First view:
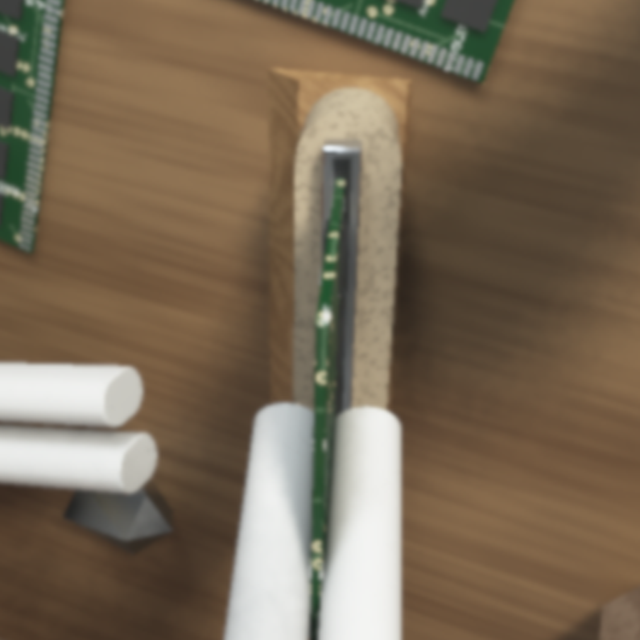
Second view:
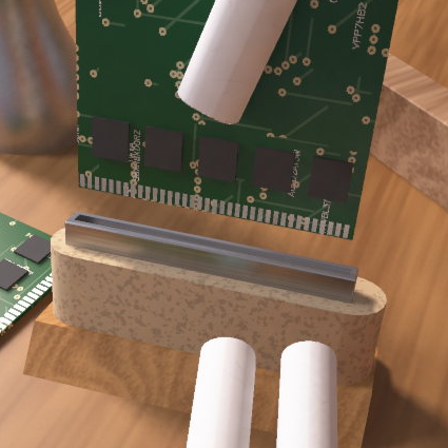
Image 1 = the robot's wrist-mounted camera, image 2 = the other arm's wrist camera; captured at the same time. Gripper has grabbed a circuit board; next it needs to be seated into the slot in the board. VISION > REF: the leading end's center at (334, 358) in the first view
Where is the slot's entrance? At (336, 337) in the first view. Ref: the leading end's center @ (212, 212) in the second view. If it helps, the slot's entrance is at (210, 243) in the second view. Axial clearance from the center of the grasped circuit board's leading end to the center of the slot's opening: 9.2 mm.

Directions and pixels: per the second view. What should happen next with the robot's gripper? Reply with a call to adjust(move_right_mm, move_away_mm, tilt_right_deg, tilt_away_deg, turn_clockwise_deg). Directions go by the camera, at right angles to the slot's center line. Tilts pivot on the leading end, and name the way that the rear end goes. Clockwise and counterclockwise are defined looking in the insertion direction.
adjust(0.0, 0.0, 0, 0, 0)
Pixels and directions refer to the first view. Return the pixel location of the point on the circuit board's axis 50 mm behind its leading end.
(320, 520)
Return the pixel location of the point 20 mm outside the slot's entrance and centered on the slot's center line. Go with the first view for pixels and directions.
(332, 386)
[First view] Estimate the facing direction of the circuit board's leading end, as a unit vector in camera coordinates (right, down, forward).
[0.06, -0.44, 0.89]
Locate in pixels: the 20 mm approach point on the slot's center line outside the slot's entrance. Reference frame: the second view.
(215, 173)
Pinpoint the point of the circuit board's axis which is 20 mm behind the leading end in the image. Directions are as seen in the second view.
(218, 137)
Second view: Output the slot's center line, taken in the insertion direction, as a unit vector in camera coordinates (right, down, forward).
[-0.11, 0.86, 0.49]
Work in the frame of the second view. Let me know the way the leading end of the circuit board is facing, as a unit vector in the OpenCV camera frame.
[-0.11, 0.86, 0.49]
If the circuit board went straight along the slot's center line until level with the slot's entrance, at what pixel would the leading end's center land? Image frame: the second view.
(210, 243)
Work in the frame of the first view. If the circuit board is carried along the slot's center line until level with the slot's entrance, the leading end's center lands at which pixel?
(336, 337)
